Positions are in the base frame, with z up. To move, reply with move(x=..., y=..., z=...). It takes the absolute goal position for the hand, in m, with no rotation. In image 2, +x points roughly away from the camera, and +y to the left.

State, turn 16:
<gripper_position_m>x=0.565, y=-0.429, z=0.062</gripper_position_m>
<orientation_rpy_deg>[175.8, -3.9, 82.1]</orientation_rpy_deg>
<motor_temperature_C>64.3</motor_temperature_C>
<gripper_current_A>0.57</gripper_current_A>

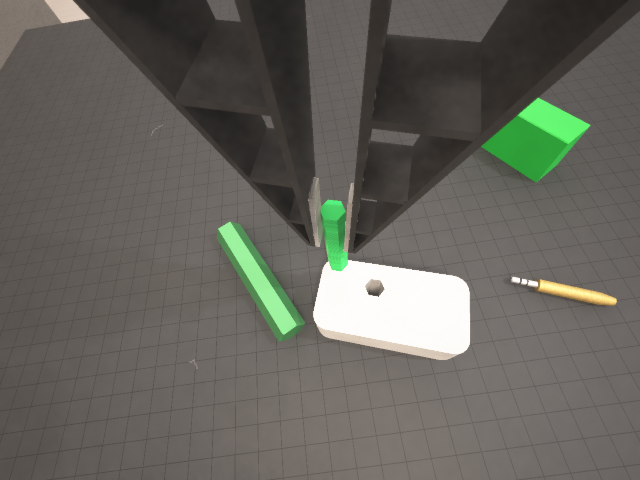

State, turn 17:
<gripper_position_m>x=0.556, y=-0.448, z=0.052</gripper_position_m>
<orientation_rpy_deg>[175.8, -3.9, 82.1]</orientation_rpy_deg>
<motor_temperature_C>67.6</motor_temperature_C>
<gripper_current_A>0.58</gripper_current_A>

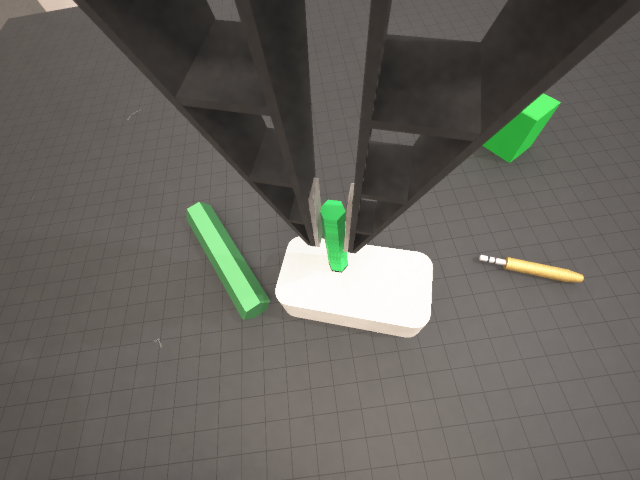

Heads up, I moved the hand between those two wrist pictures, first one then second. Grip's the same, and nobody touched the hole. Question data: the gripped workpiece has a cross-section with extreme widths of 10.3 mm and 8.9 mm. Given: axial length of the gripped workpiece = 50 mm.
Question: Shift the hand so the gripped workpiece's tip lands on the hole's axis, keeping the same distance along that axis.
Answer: move(x=0.556, y=-0.448, z=0.052)
